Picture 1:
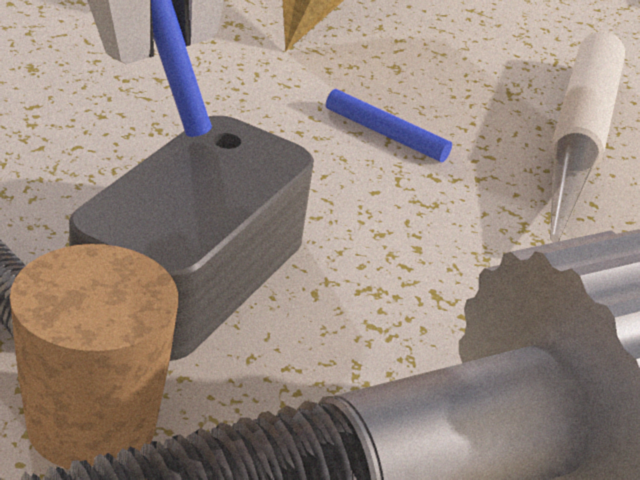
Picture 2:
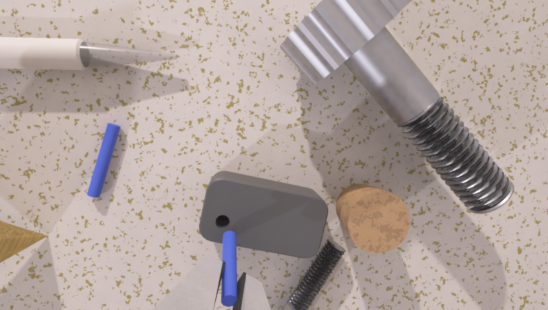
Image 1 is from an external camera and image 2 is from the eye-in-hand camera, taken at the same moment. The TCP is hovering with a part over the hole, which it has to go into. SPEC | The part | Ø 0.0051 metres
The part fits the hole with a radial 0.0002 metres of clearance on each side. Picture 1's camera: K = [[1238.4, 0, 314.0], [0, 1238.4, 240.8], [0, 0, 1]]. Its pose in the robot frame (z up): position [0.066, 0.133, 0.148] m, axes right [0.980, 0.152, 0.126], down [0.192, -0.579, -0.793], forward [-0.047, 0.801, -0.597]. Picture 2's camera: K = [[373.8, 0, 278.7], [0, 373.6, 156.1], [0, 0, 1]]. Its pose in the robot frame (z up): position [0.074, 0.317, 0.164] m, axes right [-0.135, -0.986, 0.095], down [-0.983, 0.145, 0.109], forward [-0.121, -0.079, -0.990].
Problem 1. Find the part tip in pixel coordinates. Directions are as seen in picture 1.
(198, 129)

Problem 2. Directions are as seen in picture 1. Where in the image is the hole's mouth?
(227, 140)

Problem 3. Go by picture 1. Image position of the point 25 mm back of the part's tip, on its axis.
(158, 8)

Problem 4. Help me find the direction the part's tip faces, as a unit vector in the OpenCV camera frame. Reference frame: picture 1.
[0.24, 0.82, 0.52]

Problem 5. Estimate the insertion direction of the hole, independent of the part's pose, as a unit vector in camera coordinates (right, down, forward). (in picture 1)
[-0.13, 0.79, 0.60]

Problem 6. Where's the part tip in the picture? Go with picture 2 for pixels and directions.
(229, 236)

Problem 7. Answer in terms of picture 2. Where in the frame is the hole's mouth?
(222, 221)

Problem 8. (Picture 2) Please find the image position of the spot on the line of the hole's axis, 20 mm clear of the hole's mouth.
(219, 238)

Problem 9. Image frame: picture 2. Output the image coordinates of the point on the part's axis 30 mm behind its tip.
(229, 297)

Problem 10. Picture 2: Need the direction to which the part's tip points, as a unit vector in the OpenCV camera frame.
[-0.11, -0.46, 0.88]

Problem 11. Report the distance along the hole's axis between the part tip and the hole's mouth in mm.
2.5 mm

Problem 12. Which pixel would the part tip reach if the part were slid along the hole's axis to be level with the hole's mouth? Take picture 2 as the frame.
(229, 234)

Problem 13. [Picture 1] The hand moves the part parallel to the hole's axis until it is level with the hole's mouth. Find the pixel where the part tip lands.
(197, 141)

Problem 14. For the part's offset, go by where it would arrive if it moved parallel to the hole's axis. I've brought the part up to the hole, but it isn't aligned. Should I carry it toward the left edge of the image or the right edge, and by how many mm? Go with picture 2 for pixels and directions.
The left edge, 3.5 mm

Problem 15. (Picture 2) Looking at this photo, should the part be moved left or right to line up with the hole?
It should be moved left.

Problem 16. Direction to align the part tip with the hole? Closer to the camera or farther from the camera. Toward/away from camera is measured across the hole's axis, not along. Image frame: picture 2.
closer

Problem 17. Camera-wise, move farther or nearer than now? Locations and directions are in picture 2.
Nearer

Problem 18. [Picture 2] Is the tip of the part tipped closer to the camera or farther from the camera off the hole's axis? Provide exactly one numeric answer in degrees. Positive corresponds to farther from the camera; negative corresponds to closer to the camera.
-21

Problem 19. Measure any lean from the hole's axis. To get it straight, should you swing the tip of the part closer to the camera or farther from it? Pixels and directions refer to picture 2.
farther

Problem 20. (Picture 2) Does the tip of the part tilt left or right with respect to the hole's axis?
left

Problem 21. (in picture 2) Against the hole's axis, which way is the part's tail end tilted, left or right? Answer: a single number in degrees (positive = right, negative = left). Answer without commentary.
5

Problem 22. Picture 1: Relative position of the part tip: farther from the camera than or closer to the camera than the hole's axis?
closer

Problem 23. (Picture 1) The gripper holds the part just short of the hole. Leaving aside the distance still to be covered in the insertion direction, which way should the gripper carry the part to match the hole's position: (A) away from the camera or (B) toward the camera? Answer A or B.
A
